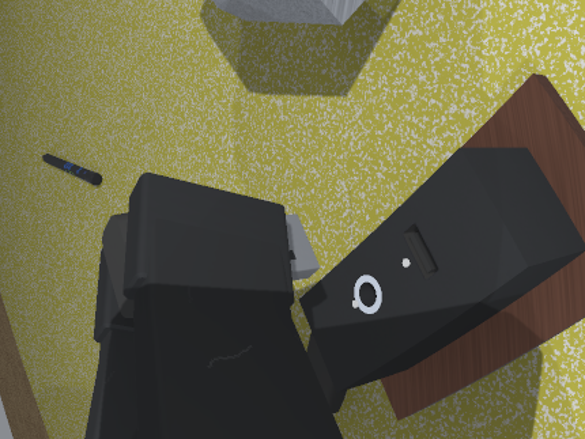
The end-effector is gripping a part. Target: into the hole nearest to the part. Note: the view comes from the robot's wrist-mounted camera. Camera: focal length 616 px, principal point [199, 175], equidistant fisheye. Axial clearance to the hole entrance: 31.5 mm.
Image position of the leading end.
[303, 245]

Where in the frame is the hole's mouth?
[420, 251]

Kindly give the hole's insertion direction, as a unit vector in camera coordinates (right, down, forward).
[0.87, -0.03, 0.48]

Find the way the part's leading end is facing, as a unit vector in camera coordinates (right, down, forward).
[0.87, -0.03, 0.48]

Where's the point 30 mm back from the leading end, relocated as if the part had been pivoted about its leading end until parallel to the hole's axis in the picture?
[161, 261]

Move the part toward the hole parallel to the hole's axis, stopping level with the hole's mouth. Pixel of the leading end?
[412, 231]

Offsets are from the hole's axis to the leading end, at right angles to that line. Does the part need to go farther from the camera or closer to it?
Closer to the camera, by 1.7 mm.

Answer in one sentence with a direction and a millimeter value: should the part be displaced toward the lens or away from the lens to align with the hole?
It should be displaced 1.7 mm toward the lens.
